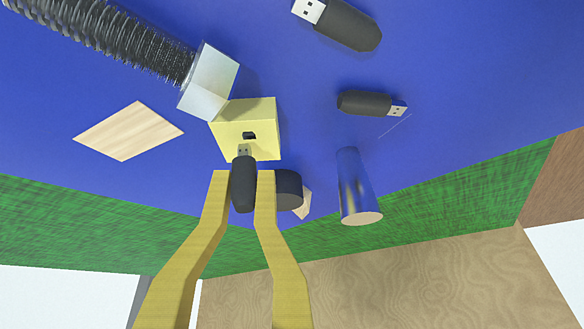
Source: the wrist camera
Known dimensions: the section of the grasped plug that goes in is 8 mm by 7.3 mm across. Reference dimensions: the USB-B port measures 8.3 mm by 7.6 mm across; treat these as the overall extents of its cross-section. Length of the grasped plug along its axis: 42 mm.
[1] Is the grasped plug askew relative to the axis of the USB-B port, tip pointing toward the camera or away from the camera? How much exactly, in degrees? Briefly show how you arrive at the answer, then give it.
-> If it were straight, the grasped plug would be seen about 53° from end-on
It's seen about 47° from end-on
Its tail end leans 53 - 47 = 6° toward the camera, so its tip points away from the camera
Answer: Away, 6°

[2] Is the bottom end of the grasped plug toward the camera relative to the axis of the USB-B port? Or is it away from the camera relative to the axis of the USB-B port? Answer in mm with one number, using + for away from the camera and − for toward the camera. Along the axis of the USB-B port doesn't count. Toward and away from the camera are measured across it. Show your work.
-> Tip at (244, 147), USB-B port at (248, 135)
Gap along the axis ≈ 7.0 mm
Pushed straight in, it lands at (244, 138)
Its miss has a component of 3.2 px away from the camera
Scale that way ≈ 1.02 px/mm
Offset = 3.2 / 1.02 = 3.1 mm
Answer: +3.1

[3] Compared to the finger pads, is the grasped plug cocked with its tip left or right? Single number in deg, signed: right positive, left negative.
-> -8

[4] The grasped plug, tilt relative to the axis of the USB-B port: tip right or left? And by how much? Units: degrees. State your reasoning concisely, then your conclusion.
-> Tip at (244, 147)
30 mm back along its center line: (244, 188)
If it were straight, that would be at (240, 191)
The difference has a component of 3.4 px right
At about 1.9 px/mm, that's 3.4 / 1.9 = 1.8 mm
Its tail end leans asin(1.8 / 30) = 3° that way, so its tip points left
Answer: Left, 3°

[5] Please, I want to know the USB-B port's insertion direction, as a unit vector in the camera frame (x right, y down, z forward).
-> [-0.05, -0.84, 0.54]
